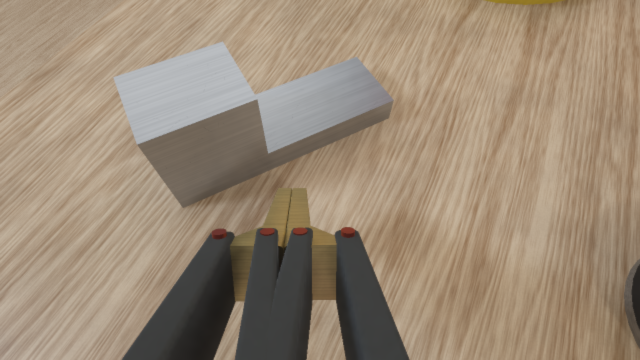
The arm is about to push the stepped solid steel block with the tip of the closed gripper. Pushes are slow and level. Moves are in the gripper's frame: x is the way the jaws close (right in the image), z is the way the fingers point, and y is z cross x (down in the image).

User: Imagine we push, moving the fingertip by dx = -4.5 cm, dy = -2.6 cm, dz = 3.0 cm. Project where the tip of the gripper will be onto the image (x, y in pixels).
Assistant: (204, 139)

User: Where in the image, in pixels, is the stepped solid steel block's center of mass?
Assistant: (241, 122)

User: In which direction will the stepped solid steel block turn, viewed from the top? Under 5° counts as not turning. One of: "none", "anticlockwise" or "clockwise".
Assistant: clockwise

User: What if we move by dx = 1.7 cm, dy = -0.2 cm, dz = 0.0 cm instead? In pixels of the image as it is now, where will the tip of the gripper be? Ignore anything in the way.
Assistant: (331, 205)
